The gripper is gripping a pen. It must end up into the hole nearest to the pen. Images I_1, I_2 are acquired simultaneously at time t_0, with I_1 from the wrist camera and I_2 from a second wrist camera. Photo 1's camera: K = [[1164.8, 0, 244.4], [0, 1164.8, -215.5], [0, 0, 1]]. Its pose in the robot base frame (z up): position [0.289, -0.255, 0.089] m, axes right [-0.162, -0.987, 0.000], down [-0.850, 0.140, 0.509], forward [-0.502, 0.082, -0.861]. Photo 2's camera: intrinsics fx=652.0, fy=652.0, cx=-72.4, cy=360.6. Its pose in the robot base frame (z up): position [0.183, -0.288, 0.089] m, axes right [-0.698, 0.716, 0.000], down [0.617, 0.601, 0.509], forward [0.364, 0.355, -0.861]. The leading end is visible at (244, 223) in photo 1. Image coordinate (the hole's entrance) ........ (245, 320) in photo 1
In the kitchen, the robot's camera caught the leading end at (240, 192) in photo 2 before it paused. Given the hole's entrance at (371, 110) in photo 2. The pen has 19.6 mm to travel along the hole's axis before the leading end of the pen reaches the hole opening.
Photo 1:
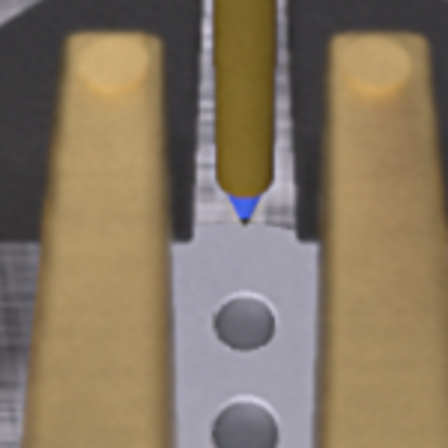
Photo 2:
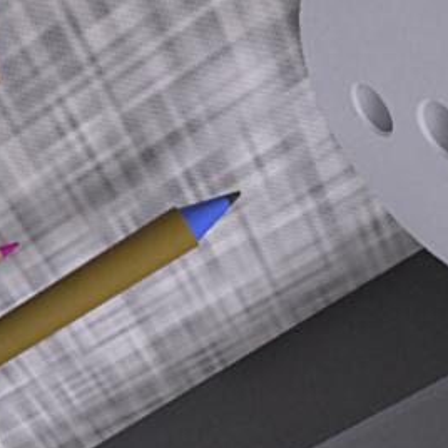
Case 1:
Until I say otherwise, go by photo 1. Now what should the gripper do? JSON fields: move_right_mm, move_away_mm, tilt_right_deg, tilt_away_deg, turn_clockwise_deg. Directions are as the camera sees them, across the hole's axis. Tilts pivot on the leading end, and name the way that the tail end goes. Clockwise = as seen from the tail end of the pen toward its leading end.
{"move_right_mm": 0.0, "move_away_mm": 0.2, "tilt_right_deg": 0, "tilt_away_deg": 0, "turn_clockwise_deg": 0}
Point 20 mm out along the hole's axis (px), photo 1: (245, 219)
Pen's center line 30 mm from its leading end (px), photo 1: (244, 42)
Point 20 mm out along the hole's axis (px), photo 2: (236, 193)
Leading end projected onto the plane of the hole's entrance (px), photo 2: (372, 110)
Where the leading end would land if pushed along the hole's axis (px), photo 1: (244, 322)
